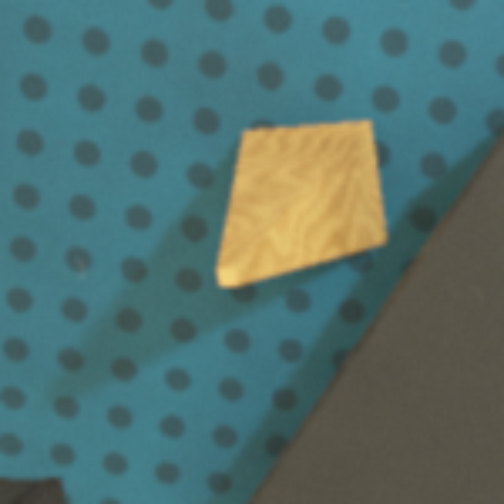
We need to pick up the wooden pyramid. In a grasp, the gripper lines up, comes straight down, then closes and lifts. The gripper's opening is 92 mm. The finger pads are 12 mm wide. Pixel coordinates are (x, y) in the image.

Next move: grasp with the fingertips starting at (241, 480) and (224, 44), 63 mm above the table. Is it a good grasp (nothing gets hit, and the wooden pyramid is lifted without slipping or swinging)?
Yes.
